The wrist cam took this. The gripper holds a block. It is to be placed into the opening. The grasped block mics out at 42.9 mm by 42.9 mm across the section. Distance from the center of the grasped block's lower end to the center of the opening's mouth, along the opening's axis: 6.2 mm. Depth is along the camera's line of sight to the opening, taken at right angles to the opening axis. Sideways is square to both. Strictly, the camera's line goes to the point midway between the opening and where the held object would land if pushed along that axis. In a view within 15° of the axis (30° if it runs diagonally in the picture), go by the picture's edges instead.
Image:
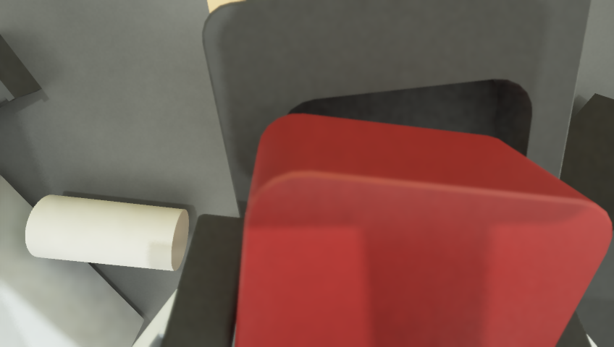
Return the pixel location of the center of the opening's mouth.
(404, 203)
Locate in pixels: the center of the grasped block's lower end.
(369, 236)
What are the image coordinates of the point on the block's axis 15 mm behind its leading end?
(389, 294)
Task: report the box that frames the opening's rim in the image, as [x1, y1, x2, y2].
[272, 74, 537, 302]
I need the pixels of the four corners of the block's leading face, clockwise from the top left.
(264, 111), (519, 141), (447, 329), (245, 315)
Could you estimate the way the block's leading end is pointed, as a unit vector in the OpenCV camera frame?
[-0.05, -0.42, 0.91]
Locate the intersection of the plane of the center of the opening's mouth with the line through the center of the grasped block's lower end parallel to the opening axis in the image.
(364, 218)
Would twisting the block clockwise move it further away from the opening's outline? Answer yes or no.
Yes
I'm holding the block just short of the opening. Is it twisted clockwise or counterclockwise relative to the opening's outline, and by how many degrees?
Clockwise, 14 degrees.
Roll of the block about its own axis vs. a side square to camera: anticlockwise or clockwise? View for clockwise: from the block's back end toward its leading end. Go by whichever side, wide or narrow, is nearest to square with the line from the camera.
Clockwise
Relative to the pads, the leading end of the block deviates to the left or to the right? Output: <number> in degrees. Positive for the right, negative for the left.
-2
